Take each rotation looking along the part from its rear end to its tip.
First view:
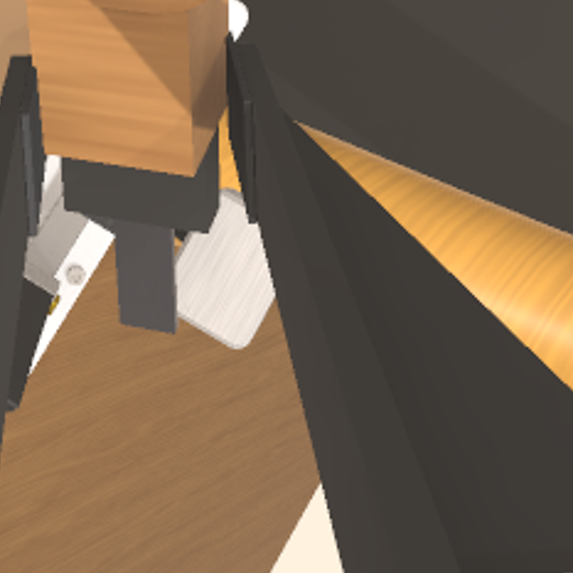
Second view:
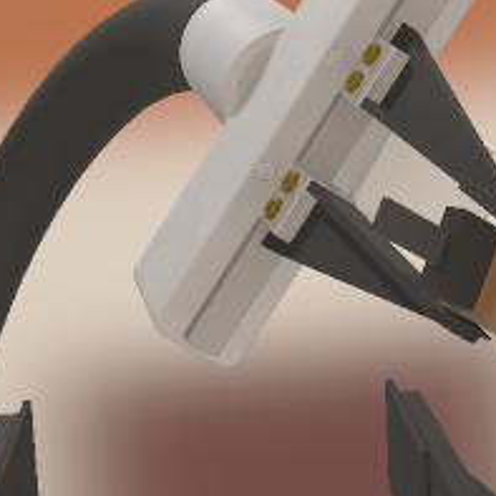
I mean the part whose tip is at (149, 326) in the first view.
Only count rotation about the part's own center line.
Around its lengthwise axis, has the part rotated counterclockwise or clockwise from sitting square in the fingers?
Clockwise

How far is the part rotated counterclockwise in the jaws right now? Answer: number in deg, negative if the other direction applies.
-20

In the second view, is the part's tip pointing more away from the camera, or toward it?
Toward
